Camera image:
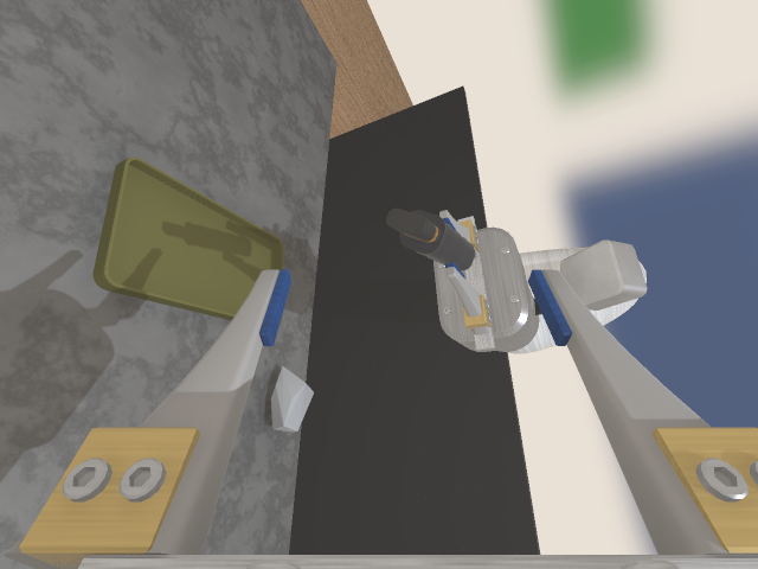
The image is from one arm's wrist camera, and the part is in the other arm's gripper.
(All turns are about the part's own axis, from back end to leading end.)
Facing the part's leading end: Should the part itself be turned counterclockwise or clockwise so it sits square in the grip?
counterclockwise
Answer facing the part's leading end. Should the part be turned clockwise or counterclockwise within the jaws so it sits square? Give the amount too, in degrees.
counterclockwise, 31.9 degrees
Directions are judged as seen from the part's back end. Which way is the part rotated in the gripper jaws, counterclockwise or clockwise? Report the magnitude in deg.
counterclockwise, 31.9 degrees
